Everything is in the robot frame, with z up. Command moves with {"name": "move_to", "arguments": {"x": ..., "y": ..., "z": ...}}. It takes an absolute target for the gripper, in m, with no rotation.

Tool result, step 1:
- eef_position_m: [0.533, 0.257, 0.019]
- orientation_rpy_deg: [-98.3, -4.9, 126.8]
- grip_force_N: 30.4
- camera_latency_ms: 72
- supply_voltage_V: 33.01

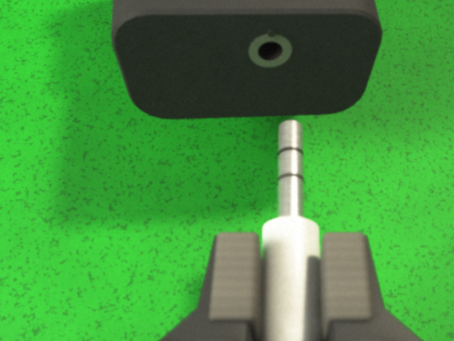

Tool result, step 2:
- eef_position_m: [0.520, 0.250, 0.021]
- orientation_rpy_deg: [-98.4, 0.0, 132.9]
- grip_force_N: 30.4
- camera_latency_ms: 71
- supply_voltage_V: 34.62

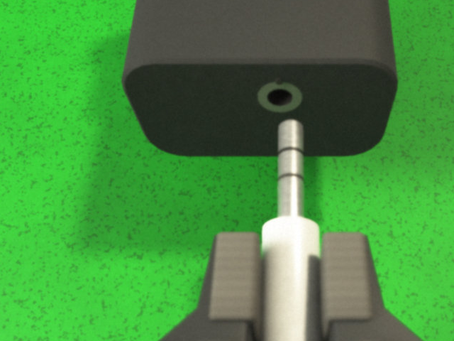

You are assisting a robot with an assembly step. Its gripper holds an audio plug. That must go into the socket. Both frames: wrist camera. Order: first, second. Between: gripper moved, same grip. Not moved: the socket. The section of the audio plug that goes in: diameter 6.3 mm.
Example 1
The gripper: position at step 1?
[0.533, 0.257, 0.019]
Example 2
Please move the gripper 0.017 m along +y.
{"name": "move_to", "arguments": {"x": 0.520, "y": 0.267, "z": 0.021}}
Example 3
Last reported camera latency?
71 ms
